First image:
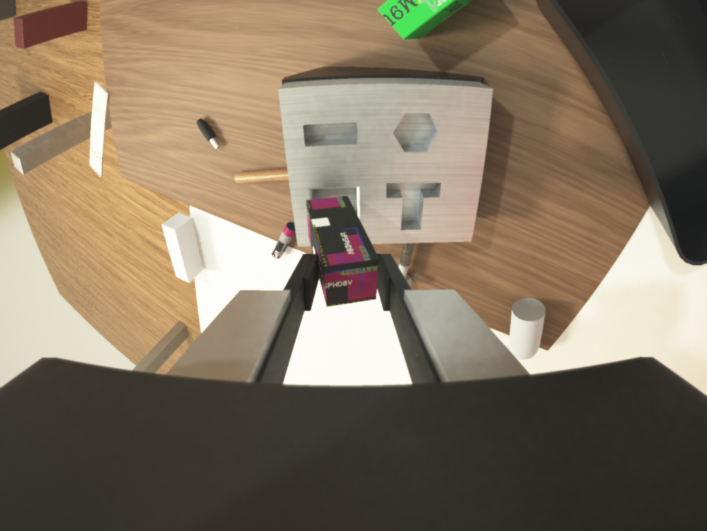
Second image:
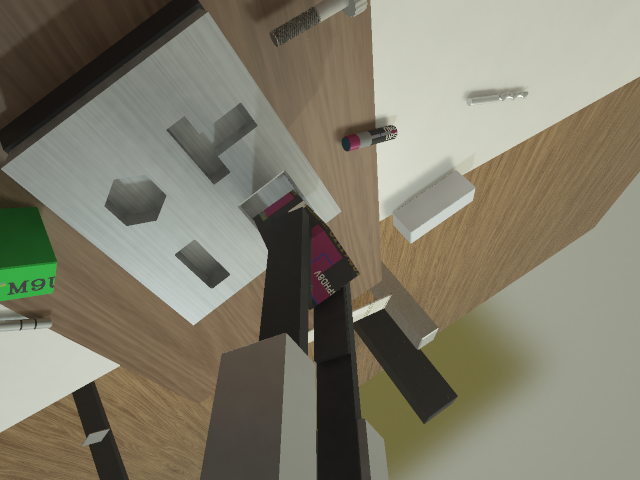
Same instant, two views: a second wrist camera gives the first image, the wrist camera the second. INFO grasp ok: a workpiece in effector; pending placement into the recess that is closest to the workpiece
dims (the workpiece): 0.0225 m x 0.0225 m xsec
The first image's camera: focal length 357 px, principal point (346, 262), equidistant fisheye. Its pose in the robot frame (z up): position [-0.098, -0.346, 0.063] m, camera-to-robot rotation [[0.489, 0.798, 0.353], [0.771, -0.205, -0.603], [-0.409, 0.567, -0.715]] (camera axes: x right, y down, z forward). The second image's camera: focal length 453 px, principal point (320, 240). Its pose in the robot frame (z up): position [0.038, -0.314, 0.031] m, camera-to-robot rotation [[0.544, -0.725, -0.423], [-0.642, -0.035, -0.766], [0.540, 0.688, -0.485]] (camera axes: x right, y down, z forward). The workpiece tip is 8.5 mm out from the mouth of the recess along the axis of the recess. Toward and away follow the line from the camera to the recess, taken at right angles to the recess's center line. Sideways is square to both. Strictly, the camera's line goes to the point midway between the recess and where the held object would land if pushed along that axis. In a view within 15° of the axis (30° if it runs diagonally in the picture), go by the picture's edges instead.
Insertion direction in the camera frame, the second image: [-0.38, -0.47, 0.80]
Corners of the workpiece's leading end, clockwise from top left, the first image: (305, 200), (347, 195), (347, 231), (308, 235)
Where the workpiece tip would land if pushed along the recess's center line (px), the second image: (280, 214)
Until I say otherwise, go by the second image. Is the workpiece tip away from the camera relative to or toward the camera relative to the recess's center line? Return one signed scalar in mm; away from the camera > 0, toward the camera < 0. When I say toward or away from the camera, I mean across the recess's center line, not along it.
+4.0
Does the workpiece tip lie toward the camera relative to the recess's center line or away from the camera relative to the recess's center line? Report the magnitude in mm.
Away, 4.0 mm
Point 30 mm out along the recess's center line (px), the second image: (298, 237)
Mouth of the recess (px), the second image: (277, 208)
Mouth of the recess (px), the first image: (335, 209)
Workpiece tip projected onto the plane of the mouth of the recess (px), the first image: (328, 208)
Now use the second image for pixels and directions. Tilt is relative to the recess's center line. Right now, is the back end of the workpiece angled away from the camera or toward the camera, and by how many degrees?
Toward the camera, 12 degrees
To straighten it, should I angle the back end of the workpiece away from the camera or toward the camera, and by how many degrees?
Away from the camera, 12 degrees
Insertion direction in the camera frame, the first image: [0.00, -0.61, 0.79]
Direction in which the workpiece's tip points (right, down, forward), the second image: [-0.26, -0.32, 0.91]
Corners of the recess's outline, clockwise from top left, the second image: (240, 206), (284, 173), (311, 210), (270, 241)
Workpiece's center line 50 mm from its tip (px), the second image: (312, 261)
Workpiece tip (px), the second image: (286, 222)
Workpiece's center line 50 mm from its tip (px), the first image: (347, 271)
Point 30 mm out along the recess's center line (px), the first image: (333, 238)
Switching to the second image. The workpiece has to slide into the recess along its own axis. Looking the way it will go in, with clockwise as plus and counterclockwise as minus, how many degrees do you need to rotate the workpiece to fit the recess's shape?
-2°
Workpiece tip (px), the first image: (327, 216)
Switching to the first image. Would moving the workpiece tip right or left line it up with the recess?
Right
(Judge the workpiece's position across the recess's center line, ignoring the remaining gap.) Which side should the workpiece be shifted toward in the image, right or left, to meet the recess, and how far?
Right, 4.0 mm
